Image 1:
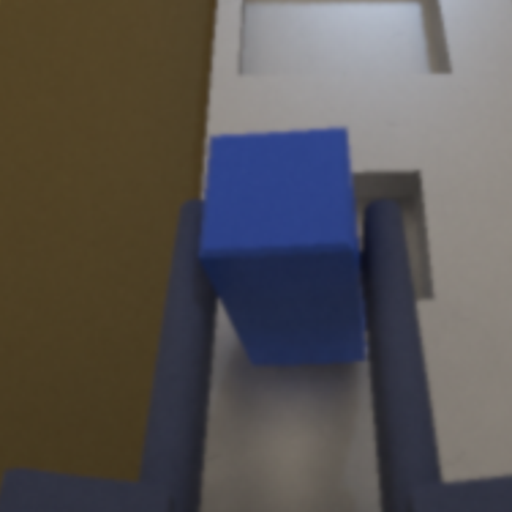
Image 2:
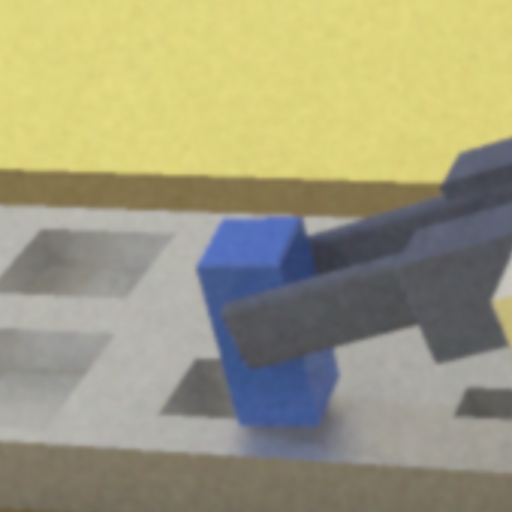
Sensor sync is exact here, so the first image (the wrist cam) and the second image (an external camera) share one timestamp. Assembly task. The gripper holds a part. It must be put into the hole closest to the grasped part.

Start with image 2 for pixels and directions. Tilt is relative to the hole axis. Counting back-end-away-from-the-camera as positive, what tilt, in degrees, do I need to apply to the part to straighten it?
5 degrees
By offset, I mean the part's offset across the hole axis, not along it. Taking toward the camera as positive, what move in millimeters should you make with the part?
-12.5 mm
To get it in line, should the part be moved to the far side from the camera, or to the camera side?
To the far side from the camera, 12.5 mm.
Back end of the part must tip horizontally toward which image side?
Right
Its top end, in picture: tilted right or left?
left
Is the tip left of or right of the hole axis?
right
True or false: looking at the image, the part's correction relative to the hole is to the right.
False
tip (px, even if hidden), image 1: (309,315)
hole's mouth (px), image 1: (354,234)
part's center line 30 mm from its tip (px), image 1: (284,222)
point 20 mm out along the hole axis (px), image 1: (364,176)
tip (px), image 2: (290,403)
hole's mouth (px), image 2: (233,388)
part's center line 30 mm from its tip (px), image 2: (258,276)
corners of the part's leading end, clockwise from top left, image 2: (264,380), (336,380), (317,426), (243,426)
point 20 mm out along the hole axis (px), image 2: (220,301)
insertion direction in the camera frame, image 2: [0.07, 0.82, 0.57]
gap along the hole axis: 1.9 mm
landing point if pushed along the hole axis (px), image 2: (291,411)
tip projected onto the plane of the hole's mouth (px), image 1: (309,319)
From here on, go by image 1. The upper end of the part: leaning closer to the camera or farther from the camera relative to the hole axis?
farther
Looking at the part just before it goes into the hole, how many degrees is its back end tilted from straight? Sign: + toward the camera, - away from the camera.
-3°
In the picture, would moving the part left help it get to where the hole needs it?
No
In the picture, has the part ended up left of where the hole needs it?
Yes
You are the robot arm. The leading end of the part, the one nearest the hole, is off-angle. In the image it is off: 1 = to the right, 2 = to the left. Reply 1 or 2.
1
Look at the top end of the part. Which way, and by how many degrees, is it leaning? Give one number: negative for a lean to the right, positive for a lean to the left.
+7°
